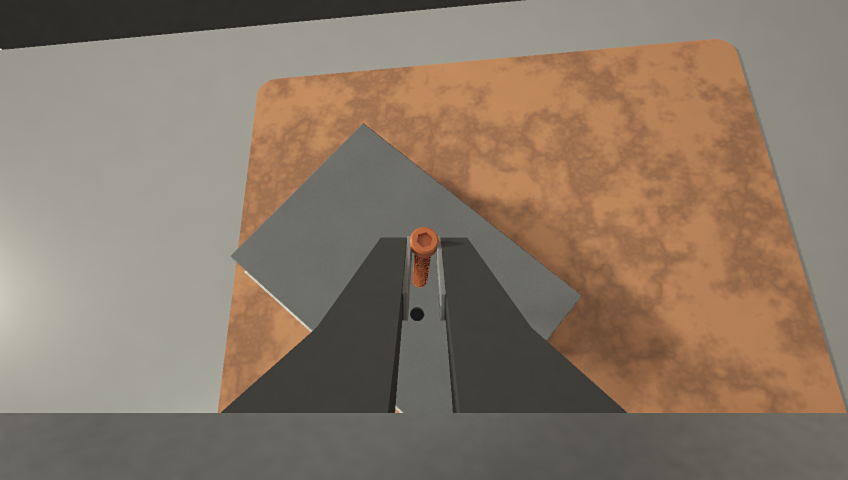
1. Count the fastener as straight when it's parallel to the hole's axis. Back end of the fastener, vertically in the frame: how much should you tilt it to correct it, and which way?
3°, down

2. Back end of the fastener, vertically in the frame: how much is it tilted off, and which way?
3°, up

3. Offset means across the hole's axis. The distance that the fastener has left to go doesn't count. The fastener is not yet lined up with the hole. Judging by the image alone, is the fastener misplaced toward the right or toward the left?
Toward the right

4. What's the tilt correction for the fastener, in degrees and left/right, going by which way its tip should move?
2° right

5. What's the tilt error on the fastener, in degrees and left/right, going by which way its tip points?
2° left

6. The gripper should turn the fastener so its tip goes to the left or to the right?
So the tip goes to the right.
